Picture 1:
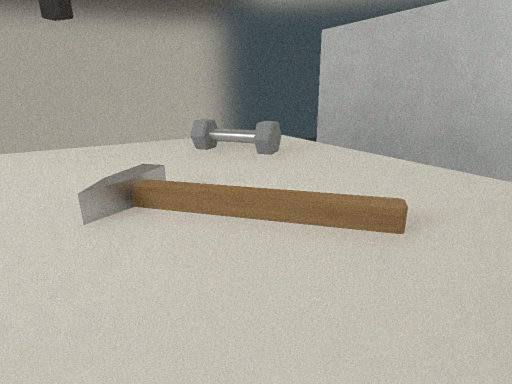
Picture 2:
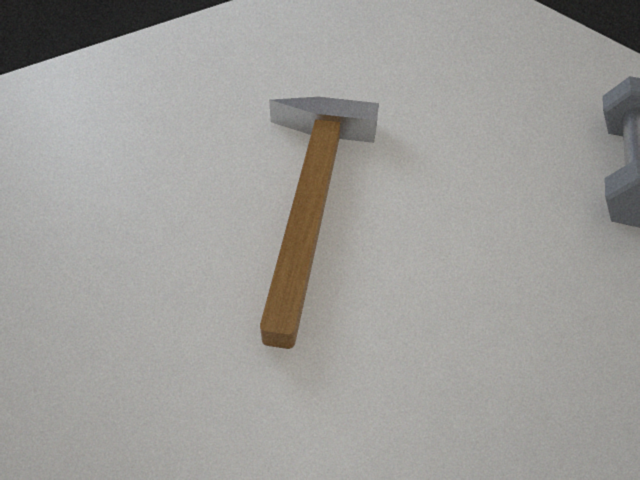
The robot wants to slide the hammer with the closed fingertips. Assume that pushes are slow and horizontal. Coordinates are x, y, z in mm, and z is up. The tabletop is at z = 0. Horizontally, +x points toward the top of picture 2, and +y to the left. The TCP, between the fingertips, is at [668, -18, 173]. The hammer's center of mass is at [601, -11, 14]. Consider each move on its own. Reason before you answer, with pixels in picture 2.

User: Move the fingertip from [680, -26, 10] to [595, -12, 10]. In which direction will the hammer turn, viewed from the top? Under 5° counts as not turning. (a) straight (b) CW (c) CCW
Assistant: Center of mass: [330, 129]
Path: [342, 87] to [330, 136]
Looking along the push, its line passes 2 mm left of the center of mass.
That leaves almost no lever to turn it.
Answer: a

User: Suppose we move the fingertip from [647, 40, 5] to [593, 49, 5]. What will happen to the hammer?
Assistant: Center of mass: [330, 129]
Path: [281, 108] to [270, 140]
Looking along the push, its line passes 58 mm right of the center of mass.
Pushing on the right turns it counterclockwise.
Answer: It slides, and turns counterclockwise by about 35° (seen from above).
